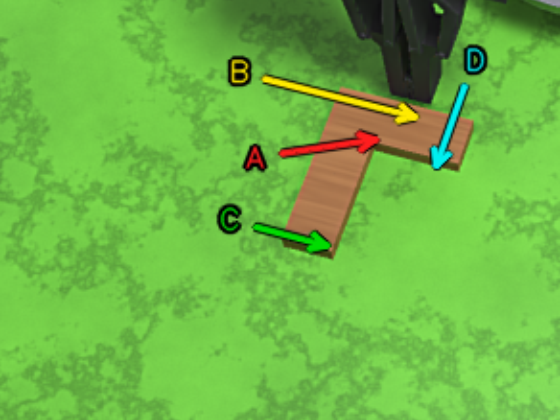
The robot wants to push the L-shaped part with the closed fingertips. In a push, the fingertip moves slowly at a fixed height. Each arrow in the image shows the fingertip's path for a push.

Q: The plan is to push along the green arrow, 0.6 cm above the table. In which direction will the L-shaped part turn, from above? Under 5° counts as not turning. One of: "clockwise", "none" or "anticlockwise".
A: anticlockwise
